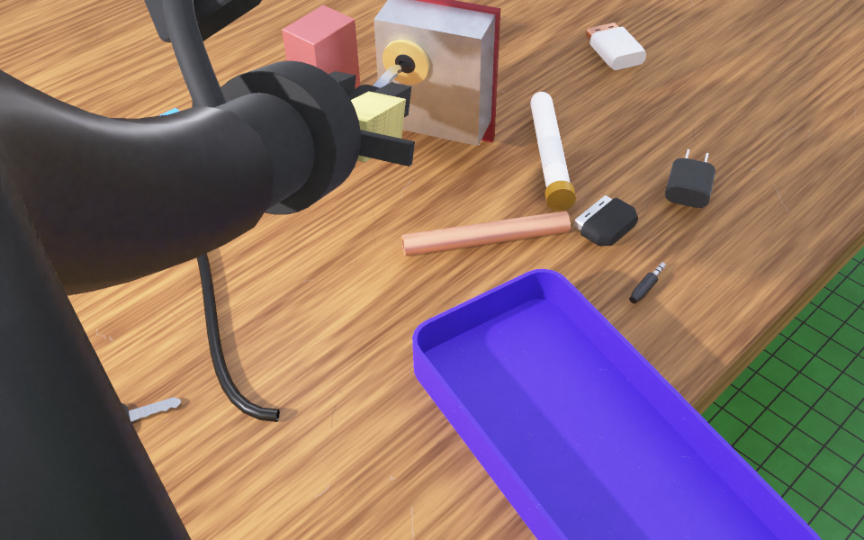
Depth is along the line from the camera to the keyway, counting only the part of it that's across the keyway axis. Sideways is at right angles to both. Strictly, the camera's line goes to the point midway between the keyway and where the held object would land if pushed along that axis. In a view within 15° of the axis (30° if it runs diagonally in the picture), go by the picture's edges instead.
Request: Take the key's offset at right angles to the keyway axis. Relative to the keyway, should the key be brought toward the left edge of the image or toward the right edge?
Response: It should be brought toward the right edge.
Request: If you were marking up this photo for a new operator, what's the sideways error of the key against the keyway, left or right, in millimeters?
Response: Left, 2 mm
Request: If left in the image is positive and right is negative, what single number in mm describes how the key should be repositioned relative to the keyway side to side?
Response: -2 mm
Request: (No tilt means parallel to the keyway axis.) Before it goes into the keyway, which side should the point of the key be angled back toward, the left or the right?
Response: It should be angled back toward the left.
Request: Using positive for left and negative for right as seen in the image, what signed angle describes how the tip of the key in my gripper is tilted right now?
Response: -6°
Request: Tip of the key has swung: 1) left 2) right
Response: 2
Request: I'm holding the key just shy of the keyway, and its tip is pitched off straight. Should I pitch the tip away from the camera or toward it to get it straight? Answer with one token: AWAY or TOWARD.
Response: AWAY
